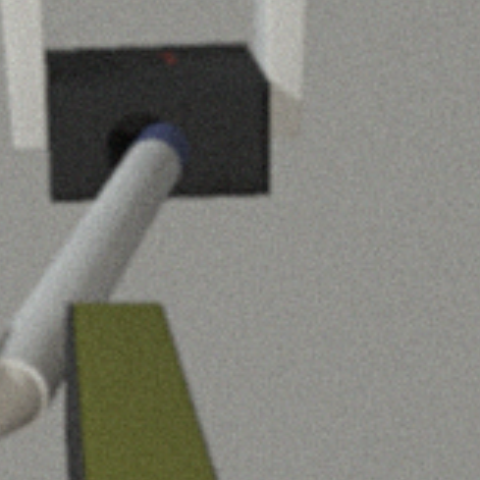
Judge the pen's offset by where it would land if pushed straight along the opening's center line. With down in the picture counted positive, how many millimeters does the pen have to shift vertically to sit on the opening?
1.2 mm

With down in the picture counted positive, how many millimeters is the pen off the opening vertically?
-1.2 mm

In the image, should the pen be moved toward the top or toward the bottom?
Bottom

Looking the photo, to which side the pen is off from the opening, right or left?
Right

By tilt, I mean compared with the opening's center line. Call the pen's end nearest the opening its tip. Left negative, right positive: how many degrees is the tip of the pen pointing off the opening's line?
12°

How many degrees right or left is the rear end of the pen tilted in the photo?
12° left.
